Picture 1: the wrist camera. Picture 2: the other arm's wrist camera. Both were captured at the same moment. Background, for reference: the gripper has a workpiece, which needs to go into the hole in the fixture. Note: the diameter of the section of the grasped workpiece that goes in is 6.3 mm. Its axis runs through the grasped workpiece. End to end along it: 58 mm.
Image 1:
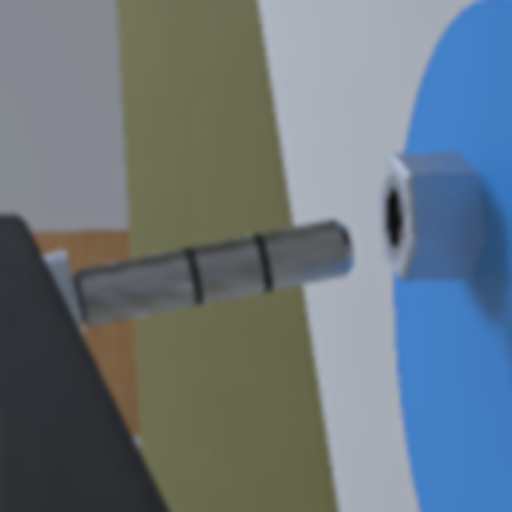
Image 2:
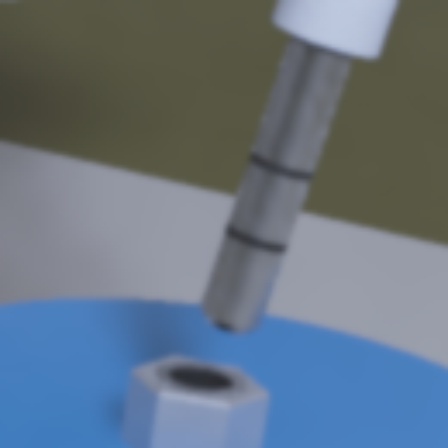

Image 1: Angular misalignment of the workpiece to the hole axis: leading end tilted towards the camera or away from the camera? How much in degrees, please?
4° towards

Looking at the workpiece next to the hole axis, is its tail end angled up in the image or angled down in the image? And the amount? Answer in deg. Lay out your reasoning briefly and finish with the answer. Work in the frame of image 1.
Leading end at [348, 245]
20 mm back along its center line: [165, 281]
If it were straight, that would be at [163, 251]
The difference has a component of 30.0 px down in the image
At about 9.3 px/mm, that's 30.0 / 9.3 = 3.2 mm
Its tail end leans asin(3.2 / 20) = 9° that way, so its leading end points up in the image
So: 9° down

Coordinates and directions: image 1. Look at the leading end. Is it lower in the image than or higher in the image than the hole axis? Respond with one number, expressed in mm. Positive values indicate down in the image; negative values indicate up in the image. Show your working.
Leading end at [348, 245], hole at [394, 217]
Gap along the axis ≈ 5.1 mm
Pushed straight in, it lands at [396, 244]
Its miss has a component of 26.6 px down in the image
Scale that way ≈ 9.33 px/mm
Offset = 26.6 / 9.33 = 2.9 mm
So: 2.9
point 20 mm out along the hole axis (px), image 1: [209, 223]
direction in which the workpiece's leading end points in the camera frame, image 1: [0.98, -0.20, -0.08]
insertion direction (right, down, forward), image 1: [1.00, -0.03, -0.01]
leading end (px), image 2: [226, 326]
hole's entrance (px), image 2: [200, 379]
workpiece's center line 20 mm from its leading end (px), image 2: [291, 135]
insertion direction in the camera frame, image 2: [-0.15, 0.91, 0.39]
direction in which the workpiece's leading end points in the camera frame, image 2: [-0.32, 0.90, 0.31]
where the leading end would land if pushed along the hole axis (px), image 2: [218, 374]

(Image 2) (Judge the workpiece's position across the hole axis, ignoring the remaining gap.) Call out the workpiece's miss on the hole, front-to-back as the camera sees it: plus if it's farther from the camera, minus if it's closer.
+2.3 mm

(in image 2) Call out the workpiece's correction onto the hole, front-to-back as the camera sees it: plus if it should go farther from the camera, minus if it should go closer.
-2.3 mm
